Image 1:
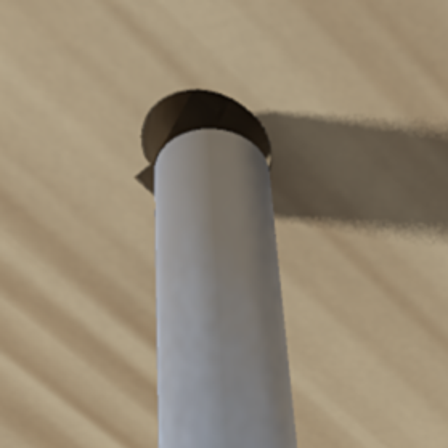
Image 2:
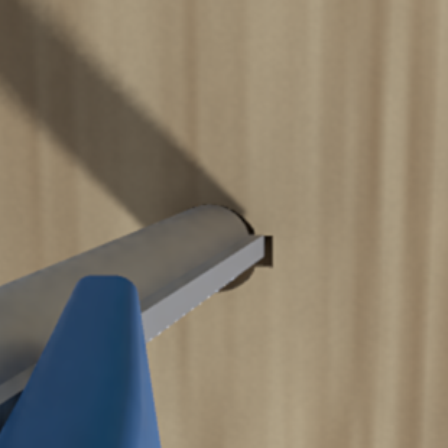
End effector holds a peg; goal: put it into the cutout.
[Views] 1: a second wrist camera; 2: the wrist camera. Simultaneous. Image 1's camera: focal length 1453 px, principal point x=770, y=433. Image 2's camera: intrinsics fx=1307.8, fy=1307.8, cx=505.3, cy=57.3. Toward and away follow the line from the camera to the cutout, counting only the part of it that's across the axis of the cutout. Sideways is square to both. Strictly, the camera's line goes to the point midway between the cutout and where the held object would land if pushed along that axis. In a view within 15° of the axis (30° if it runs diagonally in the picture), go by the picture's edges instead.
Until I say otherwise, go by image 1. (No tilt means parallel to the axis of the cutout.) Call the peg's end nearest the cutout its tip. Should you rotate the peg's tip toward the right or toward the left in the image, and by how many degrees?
Toward the right, 15°
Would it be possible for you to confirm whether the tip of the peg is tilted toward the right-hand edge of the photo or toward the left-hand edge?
It is tilted toward the left-hand edge.
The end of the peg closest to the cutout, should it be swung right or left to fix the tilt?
It should be swung right.
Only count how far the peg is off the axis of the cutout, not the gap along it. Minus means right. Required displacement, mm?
1 mm
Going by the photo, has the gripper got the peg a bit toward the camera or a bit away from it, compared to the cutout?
A bit away from the camera, 1 mm.
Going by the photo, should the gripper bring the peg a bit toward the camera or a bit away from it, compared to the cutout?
A bit toward the camera, 1 mm.
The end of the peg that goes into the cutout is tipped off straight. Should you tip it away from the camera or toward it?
away
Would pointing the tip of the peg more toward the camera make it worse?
Yes
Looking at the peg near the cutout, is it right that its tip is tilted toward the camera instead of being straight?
Yes
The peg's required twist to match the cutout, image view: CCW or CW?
CW
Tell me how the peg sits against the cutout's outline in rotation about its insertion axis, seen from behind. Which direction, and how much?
Counterclockwise, 3 degrees
